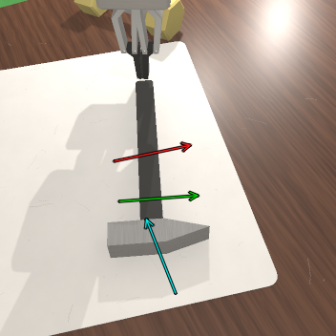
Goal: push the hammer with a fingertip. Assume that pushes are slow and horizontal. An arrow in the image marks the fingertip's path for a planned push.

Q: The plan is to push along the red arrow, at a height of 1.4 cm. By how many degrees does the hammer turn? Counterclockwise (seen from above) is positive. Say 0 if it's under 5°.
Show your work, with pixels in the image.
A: The push goes from [114, 161] to [190, 145].
In the image, it goes mostly right.
The center of mass is at [149, 224].
The push's line passes above the center of mass.
Pushing right, above the center of mass, turns it clockwise.
Answer: -33
